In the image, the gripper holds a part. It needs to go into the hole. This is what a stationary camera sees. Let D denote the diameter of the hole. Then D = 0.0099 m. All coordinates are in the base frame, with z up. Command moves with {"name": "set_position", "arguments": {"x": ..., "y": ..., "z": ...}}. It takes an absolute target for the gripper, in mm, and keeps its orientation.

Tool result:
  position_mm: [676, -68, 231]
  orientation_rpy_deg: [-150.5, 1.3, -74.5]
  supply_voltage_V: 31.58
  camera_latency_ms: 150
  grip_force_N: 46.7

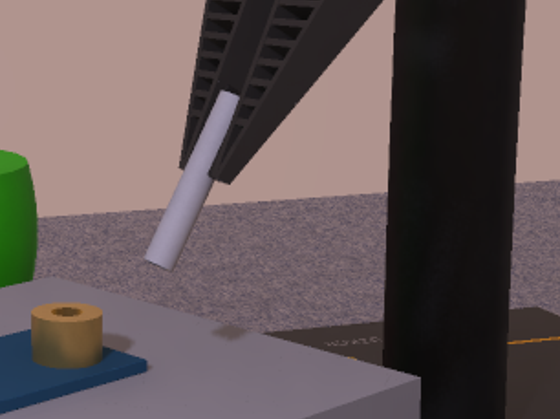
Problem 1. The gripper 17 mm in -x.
{"name": "set_position", "arguments": {"x": 659, "y": -68, "z": 231}}
